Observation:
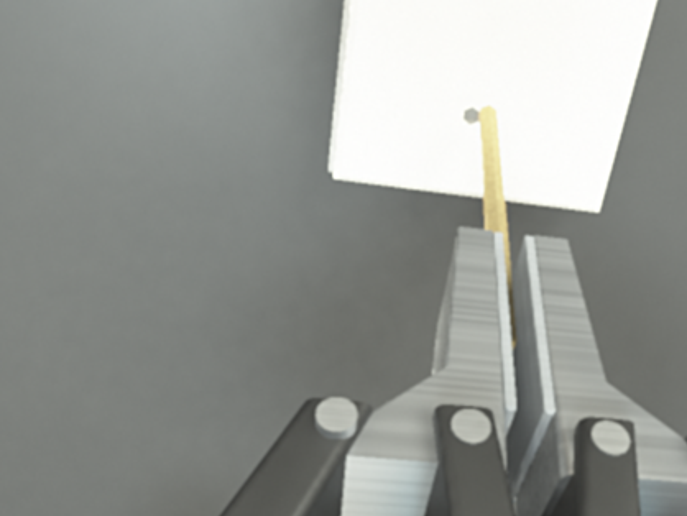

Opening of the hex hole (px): (471, 116)
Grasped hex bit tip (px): (487, 112)
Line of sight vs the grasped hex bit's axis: 31.4°
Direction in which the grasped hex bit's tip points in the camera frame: [-0.01, -0.73, 0.69]
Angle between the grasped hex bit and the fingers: 0.0°
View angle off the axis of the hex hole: 15.0°

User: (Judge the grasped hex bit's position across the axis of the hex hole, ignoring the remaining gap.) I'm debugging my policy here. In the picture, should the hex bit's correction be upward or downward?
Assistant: Downward

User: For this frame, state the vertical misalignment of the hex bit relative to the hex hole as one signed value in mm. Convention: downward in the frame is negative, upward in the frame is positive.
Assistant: +2.6 mm

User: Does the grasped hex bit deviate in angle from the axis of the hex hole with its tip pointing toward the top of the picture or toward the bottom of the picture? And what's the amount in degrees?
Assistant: Up, 19.5°

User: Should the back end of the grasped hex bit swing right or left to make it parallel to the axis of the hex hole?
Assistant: Right

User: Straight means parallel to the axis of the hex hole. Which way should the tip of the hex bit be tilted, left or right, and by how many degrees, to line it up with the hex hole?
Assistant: Left, 6.9 degrees
